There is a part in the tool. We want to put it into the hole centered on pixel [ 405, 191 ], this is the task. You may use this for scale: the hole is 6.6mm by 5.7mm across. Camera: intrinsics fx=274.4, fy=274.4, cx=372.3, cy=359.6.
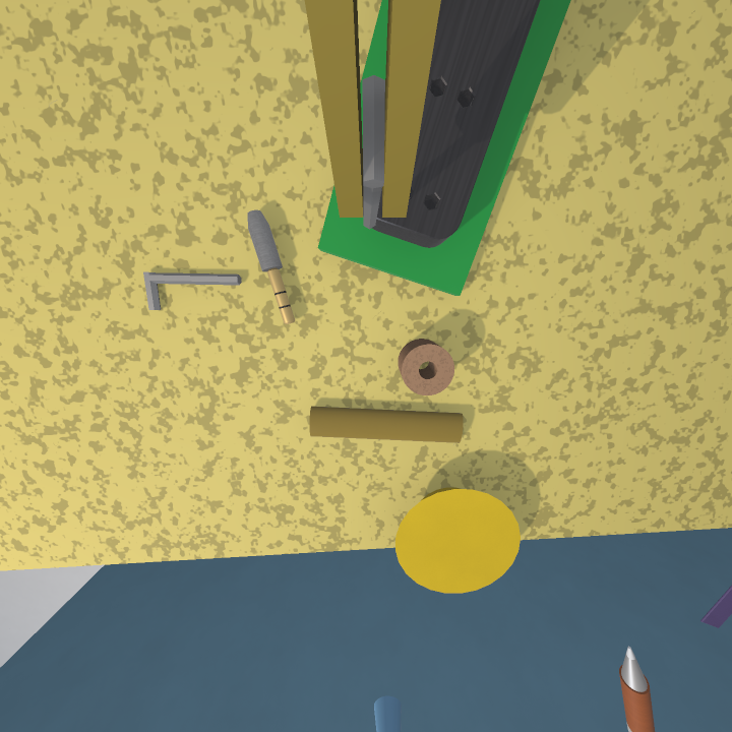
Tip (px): [369, 221]
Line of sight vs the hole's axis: 20°
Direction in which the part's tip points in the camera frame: [-0.03, -0.24, 0.97]
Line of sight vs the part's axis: 13°
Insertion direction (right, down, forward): [0.00, -0.21, 0.98]
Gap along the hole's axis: 6.6 mm
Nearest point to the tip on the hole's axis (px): [407, 185]
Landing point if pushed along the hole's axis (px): [369, 226]

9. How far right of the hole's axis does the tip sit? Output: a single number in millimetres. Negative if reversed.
-13.1

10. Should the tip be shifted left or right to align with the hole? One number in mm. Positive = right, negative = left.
13.1

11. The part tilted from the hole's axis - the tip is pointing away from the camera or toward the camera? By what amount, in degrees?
Away, 1°

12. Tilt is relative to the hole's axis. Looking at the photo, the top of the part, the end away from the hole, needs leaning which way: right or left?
left

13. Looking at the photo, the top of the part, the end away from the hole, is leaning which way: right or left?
right

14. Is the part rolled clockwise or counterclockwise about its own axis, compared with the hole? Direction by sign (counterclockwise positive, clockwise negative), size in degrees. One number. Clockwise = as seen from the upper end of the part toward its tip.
18

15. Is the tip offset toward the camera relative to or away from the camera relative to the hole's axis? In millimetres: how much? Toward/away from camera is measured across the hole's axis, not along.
Toward, 15.8 mm

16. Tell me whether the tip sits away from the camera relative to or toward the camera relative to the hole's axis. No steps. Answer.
Toward
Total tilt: 2°
